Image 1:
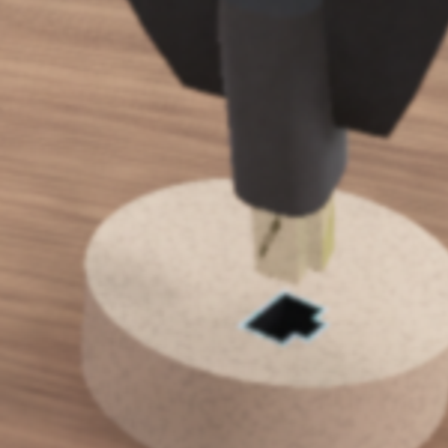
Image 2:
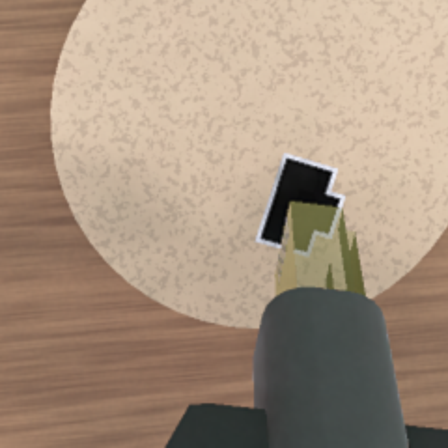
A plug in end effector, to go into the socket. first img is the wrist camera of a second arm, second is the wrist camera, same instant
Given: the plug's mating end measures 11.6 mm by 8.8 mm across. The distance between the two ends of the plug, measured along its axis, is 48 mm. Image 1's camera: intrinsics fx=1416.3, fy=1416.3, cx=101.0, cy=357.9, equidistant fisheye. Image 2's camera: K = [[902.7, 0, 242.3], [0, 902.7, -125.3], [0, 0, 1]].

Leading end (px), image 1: (292, 251)
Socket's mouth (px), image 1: (283, 317)
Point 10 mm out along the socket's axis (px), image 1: (291, 259)
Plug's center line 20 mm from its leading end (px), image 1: (289, 149)
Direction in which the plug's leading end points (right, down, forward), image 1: [0.12, 0.61, 0.78]
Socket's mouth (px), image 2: (296, 204)
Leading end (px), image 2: (308, 240)
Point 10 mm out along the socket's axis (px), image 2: (306, 236)
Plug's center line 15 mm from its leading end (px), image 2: (317, 339)
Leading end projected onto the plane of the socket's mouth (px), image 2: (296, 204)
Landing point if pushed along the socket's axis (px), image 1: (283, 317)
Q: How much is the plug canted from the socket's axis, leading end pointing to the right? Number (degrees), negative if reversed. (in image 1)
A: +6.3
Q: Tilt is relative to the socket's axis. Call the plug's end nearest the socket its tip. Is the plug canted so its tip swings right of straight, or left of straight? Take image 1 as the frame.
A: Right
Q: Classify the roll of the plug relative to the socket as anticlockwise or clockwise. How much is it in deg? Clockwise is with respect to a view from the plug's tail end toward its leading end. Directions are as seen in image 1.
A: 9.8° anticlockwise
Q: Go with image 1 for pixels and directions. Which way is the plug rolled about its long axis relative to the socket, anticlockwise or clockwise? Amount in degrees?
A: 9.8° anticlockwise
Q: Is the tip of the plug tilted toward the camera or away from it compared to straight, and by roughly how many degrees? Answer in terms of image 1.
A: Away from the camera, 17.5°
